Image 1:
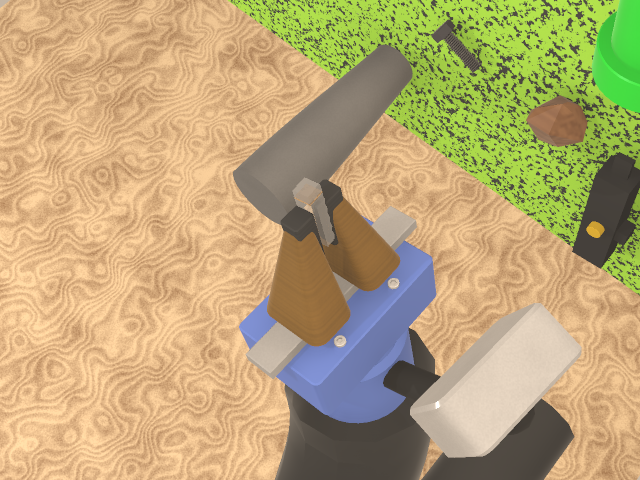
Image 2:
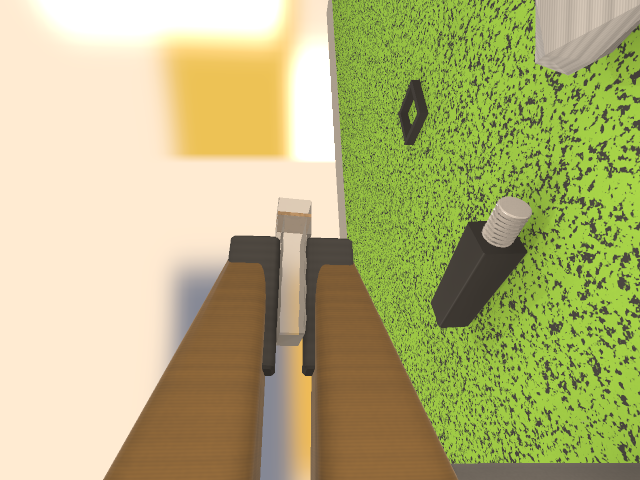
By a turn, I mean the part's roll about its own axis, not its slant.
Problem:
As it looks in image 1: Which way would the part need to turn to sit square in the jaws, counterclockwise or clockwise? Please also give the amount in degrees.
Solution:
clockwise, 5°
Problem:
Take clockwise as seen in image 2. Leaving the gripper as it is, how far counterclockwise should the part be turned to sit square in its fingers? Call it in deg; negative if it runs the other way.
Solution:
5
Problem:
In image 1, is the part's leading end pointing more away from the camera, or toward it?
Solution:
toward
